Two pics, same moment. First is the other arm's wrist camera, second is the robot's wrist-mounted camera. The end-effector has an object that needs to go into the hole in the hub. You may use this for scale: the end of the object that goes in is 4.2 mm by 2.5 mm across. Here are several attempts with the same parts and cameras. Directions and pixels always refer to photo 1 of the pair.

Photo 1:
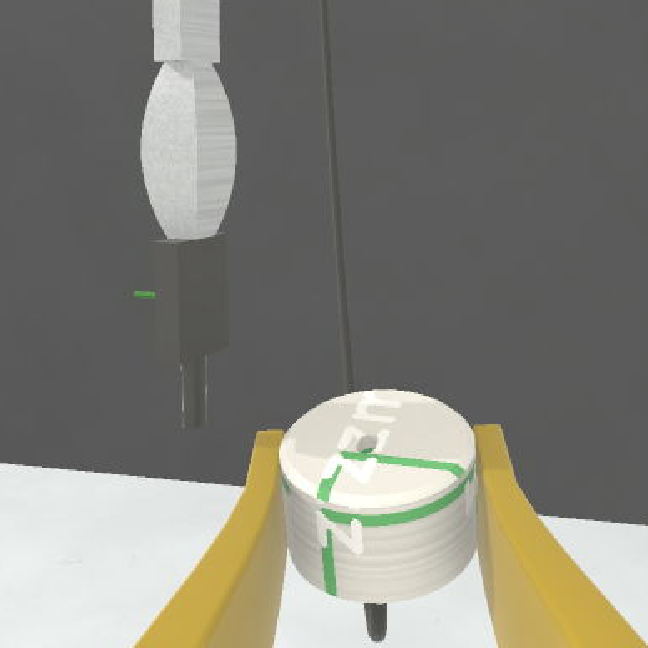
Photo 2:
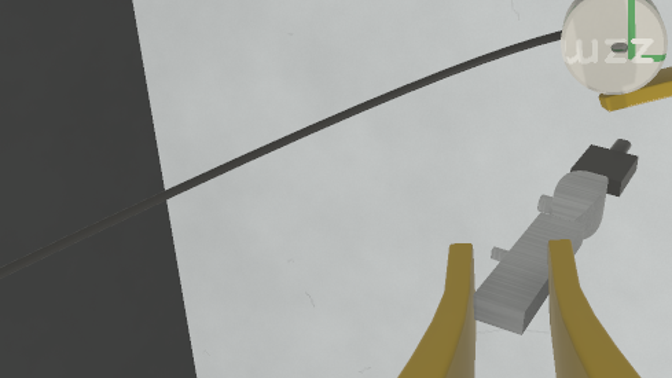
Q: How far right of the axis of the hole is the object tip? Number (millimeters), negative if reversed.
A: -23.4
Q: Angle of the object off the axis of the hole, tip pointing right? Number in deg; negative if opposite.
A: -5
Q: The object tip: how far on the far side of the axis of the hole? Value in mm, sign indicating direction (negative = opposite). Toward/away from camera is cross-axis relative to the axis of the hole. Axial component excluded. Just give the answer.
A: 9.3
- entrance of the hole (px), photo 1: (367, 443)

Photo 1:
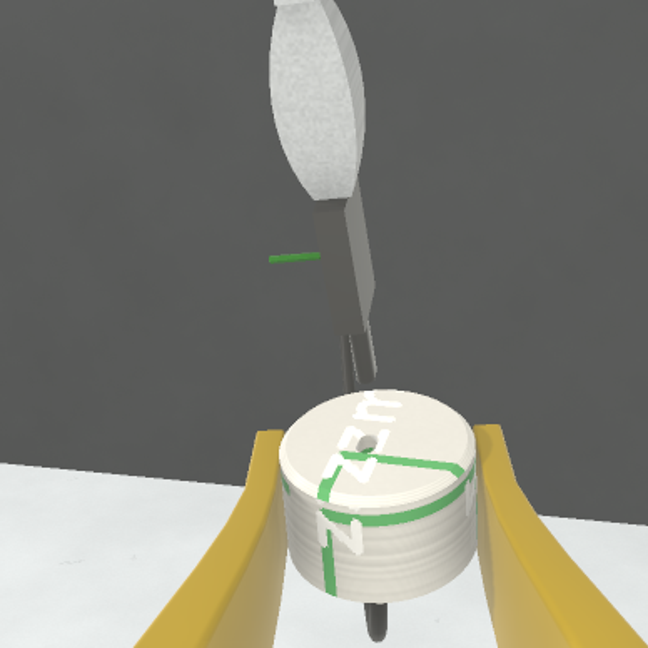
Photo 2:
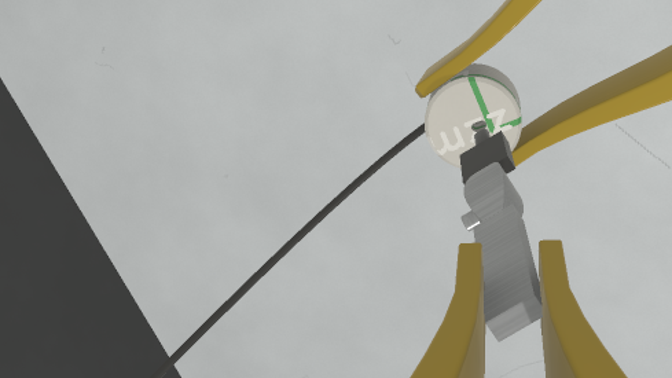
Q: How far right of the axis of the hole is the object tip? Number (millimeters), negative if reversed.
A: 0.6
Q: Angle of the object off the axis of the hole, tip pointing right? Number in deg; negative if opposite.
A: 5
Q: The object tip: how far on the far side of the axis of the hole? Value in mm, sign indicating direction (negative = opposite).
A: -1.6
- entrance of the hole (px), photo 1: (367, 443)
